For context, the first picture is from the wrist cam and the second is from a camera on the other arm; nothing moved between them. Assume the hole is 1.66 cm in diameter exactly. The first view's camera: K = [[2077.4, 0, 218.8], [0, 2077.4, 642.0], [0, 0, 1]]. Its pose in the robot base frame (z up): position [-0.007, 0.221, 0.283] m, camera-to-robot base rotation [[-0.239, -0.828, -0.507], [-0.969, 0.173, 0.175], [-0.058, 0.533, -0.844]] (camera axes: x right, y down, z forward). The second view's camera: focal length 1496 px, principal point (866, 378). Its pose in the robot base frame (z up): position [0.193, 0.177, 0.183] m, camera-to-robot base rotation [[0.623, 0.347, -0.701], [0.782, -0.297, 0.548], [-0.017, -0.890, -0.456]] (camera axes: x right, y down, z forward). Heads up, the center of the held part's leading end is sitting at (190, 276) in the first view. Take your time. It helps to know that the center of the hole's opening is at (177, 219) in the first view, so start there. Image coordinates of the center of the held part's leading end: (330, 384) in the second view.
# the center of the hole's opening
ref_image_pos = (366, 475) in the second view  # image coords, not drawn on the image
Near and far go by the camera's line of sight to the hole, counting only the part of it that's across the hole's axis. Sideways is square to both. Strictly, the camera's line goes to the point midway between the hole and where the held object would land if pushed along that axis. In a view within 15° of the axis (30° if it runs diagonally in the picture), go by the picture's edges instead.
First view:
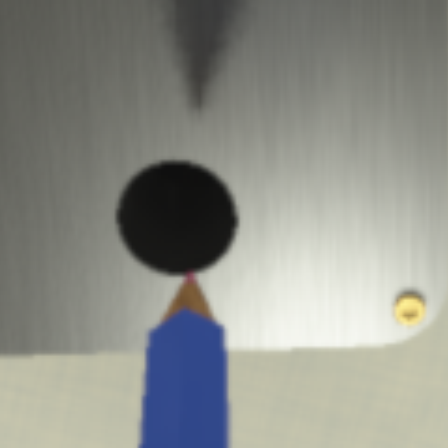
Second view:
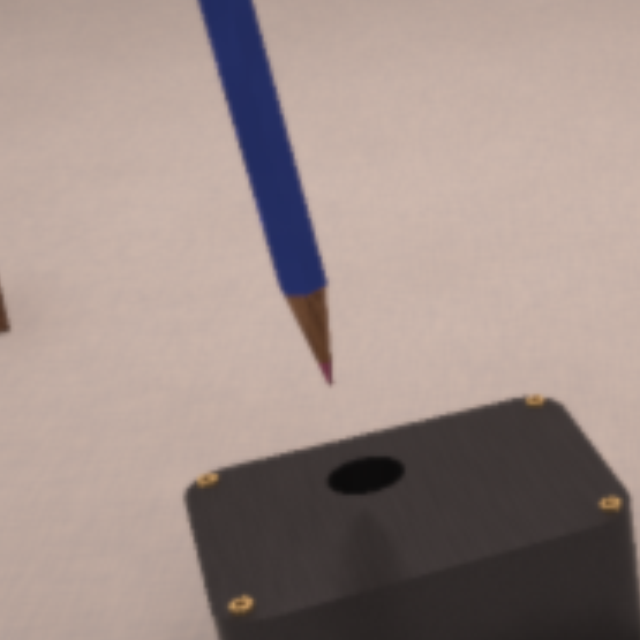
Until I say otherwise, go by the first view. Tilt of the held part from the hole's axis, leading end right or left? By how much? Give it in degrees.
Left, 3.0 degrees
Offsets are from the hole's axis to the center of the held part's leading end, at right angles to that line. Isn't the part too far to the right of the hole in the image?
Yes
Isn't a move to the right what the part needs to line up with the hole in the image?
No
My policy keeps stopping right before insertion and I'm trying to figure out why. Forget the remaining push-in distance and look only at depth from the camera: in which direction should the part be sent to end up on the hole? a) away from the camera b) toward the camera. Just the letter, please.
a
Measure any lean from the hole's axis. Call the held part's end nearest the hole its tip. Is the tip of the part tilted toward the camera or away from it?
away
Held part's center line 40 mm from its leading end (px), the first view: (186, 410)
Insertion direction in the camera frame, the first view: [0.06, -0.53, 0.84]
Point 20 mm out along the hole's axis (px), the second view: (350, 395)
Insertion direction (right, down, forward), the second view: [0.02, 0.89, 0.46]
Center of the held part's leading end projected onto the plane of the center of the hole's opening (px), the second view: (350, 482)
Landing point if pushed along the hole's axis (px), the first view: (203, 206)
